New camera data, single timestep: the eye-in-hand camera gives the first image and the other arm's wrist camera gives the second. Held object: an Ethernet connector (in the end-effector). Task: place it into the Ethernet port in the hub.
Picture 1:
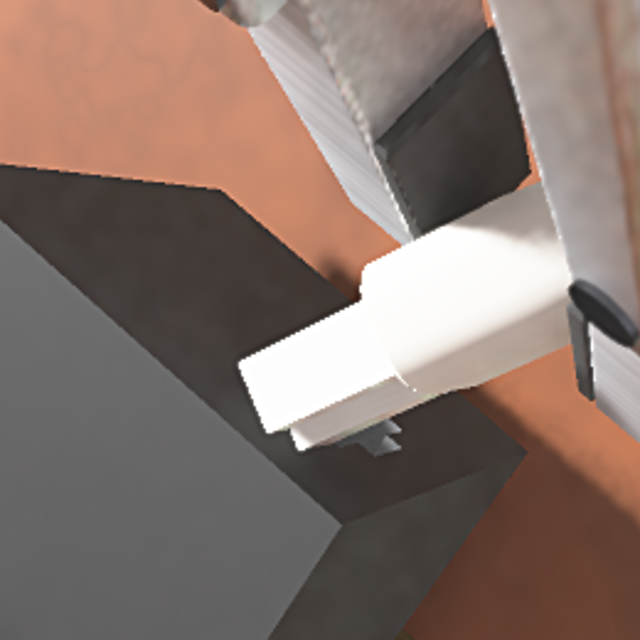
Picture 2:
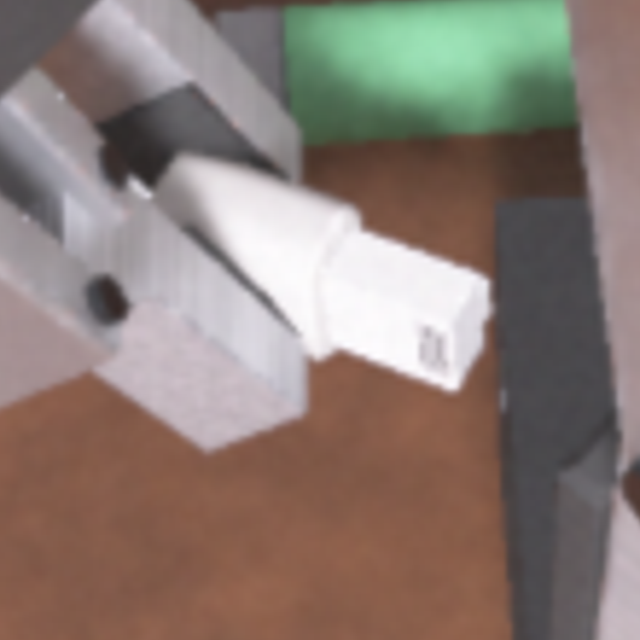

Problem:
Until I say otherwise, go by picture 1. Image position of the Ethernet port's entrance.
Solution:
[348, 417]
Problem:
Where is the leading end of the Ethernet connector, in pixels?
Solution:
[290, 393]
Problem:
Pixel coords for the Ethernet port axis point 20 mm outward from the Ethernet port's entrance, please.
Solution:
[447, 259]
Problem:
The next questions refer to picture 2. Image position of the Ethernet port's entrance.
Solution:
[502, 384]
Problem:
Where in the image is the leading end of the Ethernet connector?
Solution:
[467, 333]
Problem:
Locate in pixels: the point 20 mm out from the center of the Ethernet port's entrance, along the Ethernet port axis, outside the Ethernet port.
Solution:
[316, 394]
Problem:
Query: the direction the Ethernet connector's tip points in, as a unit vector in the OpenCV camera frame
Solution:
[0.90, 0.38, -0.22]
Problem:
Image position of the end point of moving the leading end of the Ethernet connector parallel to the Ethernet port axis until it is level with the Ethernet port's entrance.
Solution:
[502, 332]
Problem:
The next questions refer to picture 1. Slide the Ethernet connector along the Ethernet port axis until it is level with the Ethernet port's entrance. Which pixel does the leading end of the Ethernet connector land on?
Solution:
[272, 423]
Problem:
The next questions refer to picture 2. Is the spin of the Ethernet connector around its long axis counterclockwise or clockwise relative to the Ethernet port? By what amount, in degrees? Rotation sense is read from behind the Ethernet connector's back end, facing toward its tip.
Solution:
0°
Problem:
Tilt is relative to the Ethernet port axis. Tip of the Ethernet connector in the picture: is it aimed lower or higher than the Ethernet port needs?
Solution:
lower
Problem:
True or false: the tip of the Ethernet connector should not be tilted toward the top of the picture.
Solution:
False
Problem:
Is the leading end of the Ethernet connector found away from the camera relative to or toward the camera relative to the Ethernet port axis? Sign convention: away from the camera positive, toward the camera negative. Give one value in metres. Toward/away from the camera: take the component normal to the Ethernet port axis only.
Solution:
-0.0097
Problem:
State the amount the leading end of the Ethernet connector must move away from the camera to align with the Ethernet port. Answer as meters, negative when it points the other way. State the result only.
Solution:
+0.0097
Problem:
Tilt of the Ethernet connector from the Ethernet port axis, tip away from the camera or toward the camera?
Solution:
Toward
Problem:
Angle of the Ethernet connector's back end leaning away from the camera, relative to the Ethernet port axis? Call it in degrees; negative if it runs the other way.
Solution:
+20
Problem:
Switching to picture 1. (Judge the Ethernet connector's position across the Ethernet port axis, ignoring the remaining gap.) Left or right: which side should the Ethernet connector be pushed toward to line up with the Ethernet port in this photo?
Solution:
right
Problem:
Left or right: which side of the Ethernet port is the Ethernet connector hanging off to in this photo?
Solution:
left
